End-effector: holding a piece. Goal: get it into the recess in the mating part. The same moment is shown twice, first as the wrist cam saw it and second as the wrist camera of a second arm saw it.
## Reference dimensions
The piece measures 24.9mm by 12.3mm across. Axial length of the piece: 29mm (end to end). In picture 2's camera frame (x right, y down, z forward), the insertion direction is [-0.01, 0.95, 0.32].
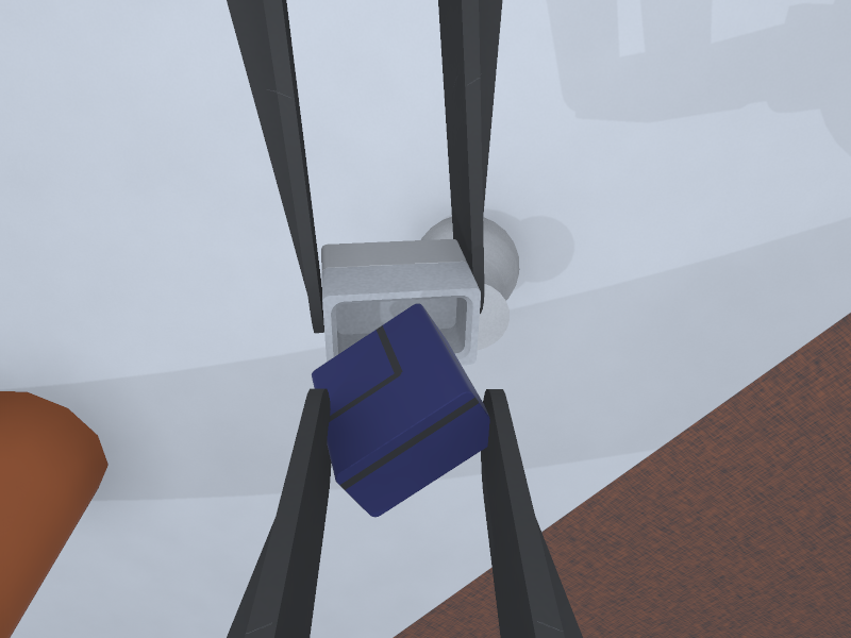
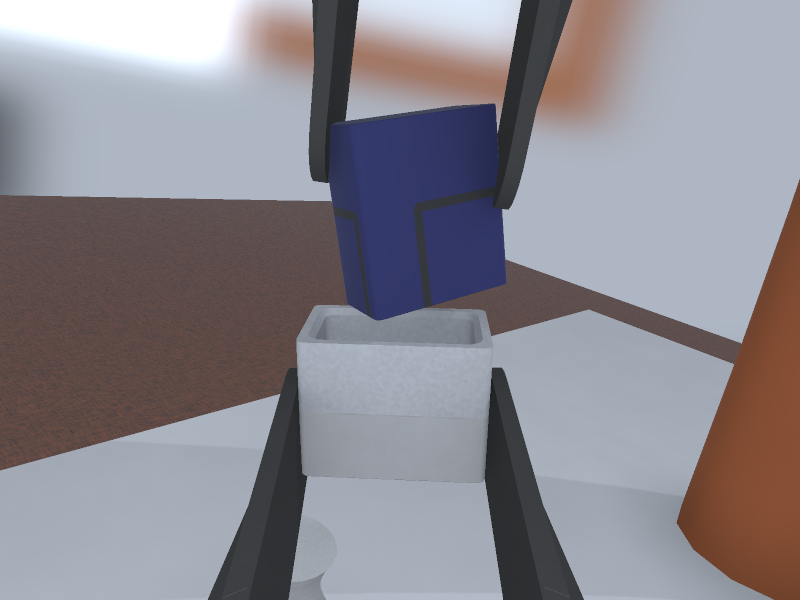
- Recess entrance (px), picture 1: (403,331)
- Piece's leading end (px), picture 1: (380,358)
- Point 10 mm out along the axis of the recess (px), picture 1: (409,360)
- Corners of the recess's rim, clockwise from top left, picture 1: (335,306), (468,299), (465,355), (338,363)
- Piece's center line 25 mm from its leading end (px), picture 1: (413,441)
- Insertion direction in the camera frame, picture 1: [-0.14, -0.50, 0.85]
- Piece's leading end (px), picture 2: (427,293)
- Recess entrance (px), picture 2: (396,324)
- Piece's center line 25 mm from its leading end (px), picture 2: (411,139)
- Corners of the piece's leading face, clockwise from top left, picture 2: (344,302), (468,269), (510,283), (376,322)
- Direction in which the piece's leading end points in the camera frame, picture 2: [0.11, 0.94, 0.32]
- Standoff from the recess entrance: 5 mm
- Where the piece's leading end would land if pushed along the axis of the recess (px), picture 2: (426,319)
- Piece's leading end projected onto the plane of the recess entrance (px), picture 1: (378,345)
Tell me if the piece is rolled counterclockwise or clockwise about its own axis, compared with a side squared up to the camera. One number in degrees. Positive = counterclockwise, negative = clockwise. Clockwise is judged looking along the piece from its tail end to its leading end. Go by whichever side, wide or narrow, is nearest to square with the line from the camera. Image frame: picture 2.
+28.6
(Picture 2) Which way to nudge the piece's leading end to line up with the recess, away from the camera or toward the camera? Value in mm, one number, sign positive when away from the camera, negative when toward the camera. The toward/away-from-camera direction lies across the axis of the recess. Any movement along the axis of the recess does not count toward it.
-3
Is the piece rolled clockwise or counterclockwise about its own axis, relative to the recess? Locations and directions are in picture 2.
Counterclockwise
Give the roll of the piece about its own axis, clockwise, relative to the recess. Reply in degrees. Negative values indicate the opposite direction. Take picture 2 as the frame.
-31.0
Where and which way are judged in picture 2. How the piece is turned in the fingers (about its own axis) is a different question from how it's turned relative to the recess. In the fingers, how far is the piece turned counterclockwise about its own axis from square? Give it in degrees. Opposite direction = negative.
+31.1
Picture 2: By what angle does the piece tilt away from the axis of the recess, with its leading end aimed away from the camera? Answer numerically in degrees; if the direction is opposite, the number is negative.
+0.3
